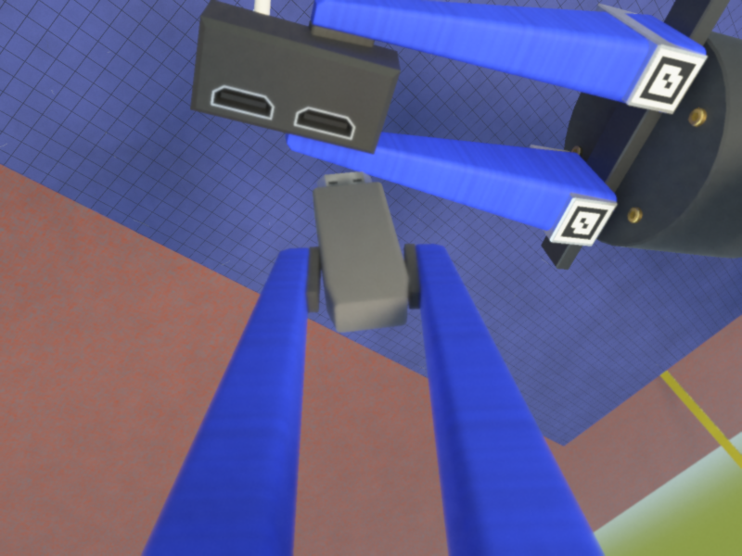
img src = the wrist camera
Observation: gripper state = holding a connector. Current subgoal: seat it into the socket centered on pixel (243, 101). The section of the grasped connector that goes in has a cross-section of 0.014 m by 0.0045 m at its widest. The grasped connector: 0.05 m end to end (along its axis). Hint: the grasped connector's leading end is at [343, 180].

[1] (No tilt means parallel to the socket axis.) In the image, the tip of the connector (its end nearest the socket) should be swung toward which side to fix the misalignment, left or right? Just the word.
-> right

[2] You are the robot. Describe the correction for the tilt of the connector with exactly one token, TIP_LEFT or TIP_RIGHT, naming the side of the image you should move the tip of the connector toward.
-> TIP_RIGHT

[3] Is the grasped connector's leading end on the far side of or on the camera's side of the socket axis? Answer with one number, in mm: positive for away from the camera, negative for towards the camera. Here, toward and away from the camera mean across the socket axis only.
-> 13

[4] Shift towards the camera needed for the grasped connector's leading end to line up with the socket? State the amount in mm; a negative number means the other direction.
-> 13

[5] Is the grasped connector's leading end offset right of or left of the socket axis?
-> right

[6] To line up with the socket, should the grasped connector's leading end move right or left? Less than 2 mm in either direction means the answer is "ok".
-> left

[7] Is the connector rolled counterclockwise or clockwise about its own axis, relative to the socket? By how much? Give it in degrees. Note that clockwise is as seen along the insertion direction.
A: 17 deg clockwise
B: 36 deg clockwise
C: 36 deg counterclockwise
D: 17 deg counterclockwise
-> D

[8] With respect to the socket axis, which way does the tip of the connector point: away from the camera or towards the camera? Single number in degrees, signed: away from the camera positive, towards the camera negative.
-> -2

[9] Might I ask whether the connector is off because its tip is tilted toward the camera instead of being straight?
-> Yes
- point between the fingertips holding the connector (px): [362, 254]
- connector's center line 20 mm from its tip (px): [353, 226]
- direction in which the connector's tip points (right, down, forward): [-0.14, -0.66, 0.74]
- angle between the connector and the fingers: 8 deg
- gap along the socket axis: 7 mm
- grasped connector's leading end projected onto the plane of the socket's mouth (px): [343, 166]
